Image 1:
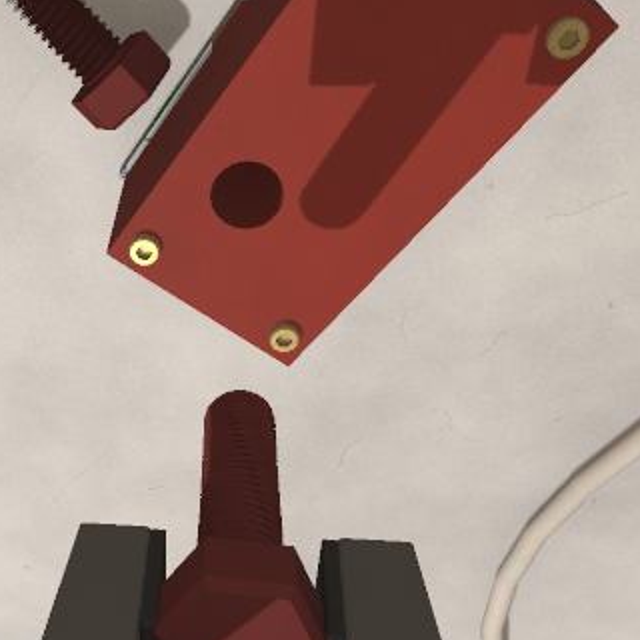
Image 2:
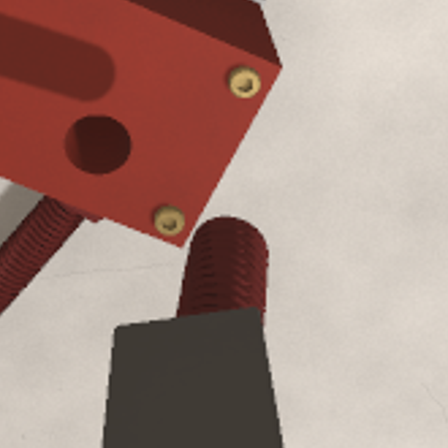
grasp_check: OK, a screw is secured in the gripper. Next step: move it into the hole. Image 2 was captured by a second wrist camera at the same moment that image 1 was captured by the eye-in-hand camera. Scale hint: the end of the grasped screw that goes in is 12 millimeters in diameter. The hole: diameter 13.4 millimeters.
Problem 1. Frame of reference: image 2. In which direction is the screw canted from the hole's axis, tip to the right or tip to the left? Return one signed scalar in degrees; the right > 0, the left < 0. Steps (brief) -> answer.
Tip at (229, 247)
10 mm back along its center line: (223, 293)
If it were straight, that would be at (235, 293)
The difference has a component of 12.0 px to the left
At about 7.19 px/mm, that's 12.0 / 7.19 = 1.7 mm
Its tail end leans asin(1.7 / 10) = 10° that way, so its tip points to the right
Answer: 10
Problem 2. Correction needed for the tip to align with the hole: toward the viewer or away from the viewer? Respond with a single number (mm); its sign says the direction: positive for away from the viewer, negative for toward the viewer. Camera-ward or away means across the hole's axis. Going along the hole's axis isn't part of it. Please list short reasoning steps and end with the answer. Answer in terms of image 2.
Image 2: tip at (229, 247), hole at (97, 145)
Image 1: tip at (239, 419), hole at (246, 195)
Let g be the gap along the axis, d the offset away from image 2's camera, and s the offset to the right in image 2
s ≈ 22.6 mm
In image 2 it looks 12.4 mm out along the axis: 0.51 g + 0.85 d - 0.12 s = 12.4
In image 1 it looks -0.2 mm across the axis (right is positive): -0.98 d - 0.2 s = -0.2
Solving: g = 37.0 mm, d = -4.4 mm
Answer: 4.4
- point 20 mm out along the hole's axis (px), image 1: (245, 248)
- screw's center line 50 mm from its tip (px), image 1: (240, 609)
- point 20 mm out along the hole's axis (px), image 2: (89, 204)
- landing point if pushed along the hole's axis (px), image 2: (212, 125)
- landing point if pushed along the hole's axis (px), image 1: (242, 303)
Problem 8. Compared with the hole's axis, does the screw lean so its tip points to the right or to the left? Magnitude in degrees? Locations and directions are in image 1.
left, 1°
